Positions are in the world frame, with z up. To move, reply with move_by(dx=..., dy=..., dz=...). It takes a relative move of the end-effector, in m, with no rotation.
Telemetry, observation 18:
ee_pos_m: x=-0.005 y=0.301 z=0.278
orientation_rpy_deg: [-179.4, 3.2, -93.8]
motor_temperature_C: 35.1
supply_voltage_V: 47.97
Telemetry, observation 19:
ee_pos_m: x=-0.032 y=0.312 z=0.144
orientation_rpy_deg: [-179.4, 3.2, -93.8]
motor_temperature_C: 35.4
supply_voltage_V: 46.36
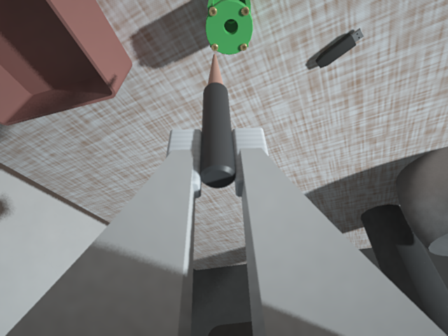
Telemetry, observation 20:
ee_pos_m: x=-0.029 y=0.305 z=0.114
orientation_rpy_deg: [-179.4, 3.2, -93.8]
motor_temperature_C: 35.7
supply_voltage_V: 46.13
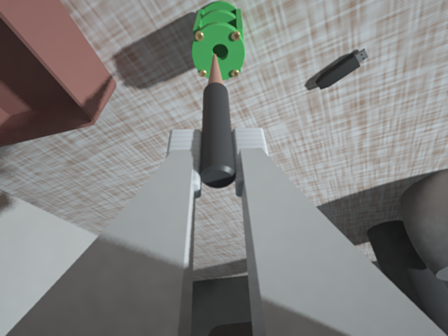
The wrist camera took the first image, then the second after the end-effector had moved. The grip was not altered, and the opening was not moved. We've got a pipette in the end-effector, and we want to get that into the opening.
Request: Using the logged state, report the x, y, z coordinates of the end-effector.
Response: x=-0.029 y=0.305 z=0.114
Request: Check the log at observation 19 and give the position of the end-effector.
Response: x=-0.032 y=0.312 z=0.144
